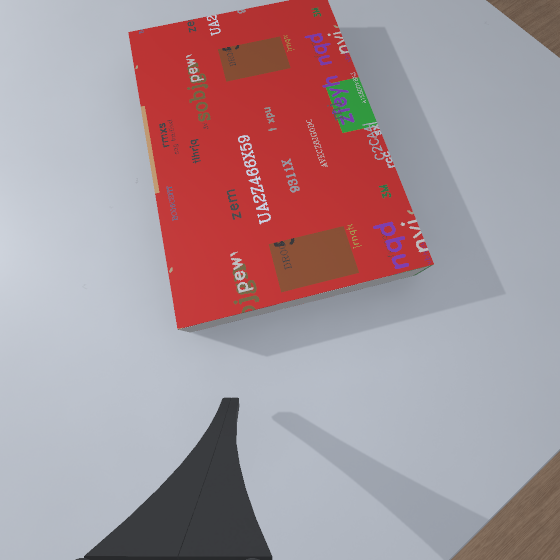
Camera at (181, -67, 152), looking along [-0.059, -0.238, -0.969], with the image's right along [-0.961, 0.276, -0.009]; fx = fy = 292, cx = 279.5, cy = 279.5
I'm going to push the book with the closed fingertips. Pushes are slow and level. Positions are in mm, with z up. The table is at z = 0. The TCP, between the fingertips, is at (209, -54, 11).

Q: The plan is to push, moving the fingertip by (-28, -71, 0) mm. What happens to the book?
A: It slides along with almost no turn.

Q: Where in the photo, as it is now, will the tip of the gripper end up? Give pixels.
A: (250, 241)

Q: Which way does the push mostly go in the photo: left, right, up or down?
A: up
